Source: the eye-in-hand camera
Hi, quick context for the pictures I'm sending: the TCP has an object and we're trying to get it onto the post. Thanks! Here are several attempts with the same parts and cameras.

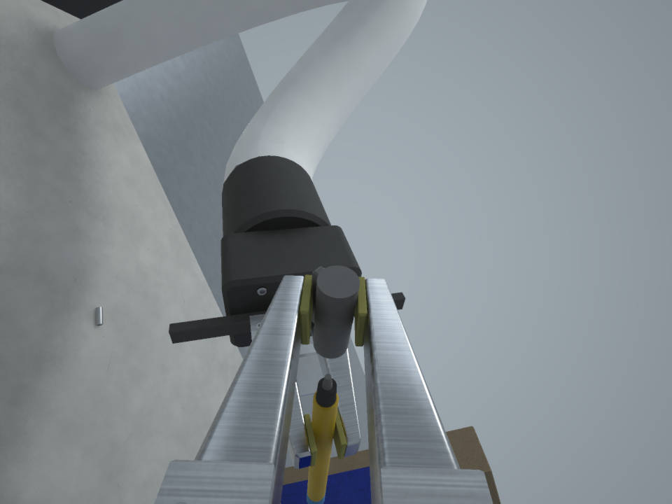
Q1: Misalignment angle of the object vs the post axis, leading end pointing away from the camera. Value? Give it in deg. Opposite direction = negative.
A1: 7.7
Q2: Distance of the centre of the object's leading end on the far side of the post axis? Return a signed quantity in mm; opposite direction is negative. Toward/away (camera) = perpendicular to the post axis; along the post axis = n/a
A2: 3.8
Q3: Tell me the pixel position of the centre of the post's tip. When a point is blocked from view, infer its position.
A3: (328, 376)

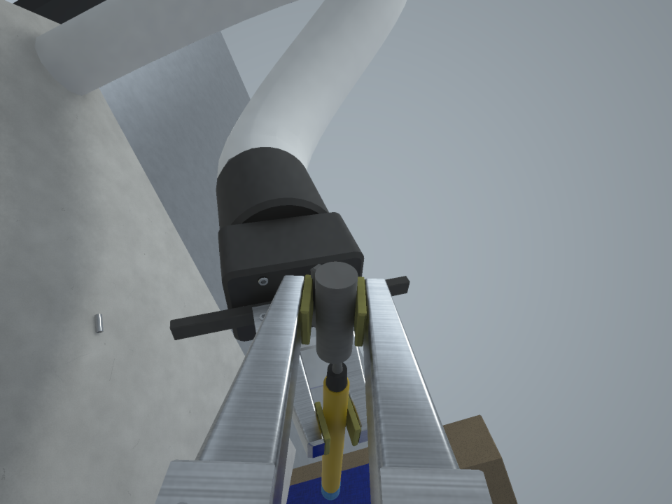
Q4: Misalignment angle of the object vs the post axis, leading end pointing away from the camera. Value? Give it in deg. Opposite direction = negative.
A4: -0.9
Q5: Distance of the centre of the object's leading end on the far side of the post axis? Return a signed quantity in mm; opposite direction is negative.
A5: -0.1
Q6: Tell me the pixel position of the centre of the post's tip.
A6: (337, 359)

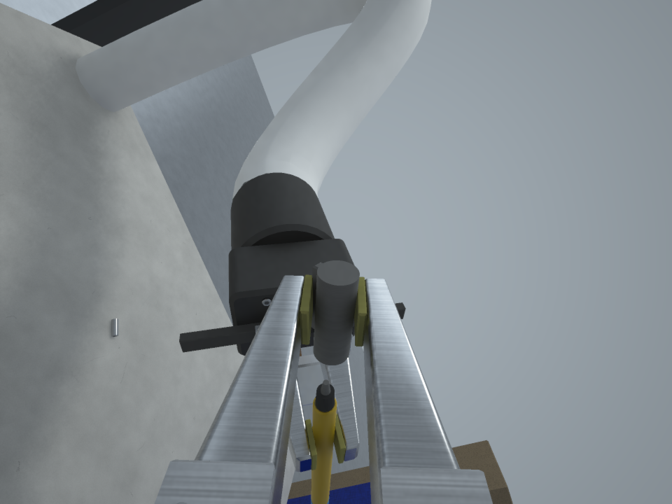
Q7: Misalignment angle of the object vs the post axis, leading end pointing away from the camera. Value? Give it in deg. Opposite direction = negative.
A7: -2.2
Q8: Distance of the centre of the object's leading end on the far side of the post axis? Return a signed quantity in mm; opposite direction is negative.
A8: -3.8
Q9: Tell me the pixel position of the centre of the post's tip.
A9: (326, 382)

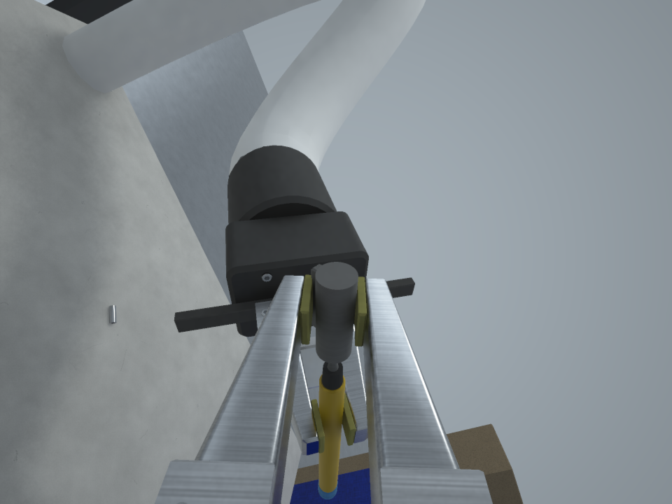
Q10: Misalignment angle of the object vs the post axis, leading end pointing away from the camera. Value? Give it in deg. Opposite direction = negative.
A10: 0.0
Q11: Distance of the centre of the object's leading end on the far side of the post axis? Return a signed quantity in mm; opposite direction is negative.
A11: 0.0
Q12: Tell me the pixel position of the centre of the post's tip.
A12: (333, 357)

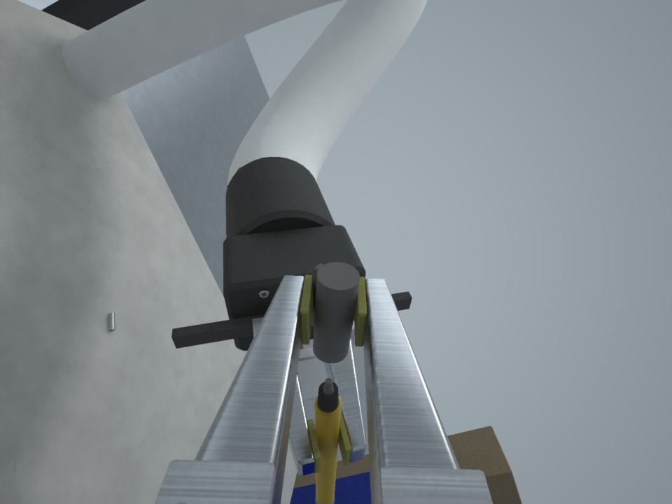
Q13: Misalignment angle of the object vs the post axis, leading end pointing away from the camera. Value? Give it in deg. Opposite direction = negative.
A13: 0.1
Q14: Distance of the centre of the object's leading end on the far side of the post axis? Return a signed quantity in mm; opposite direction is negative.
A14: 4.3
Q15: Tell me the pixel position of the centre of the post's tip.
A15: (328, 380)

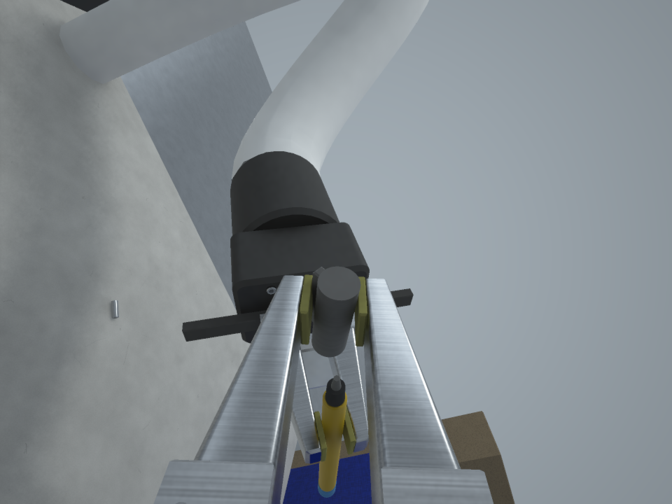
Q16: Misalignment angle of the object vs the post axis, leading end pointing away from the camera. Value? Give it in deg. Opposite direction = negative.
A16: 7.1
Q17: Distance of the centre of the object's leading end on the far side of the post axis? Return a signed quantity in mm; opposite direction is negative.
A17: 3.5
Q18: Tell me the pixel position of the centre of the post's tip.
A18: (336, 378)
